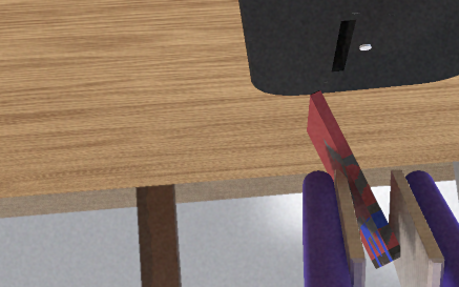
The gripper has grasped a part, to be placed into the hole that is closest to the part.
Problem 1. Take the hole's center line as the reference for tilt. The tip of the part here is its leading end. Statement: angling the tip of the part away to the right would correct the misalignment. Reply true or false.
true

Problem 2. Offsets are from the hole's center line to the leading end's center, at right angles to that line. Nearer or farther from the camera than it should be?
farther

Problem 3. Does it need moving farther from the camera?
No.

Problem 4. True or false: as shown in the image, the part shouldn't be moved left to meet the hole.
True

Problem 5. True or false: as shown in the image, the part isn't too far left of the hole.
False

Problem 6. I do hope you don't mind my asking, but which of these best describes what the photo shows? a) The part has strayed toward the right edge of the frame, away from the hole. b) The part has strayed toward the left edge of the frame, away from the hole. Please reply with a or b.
b
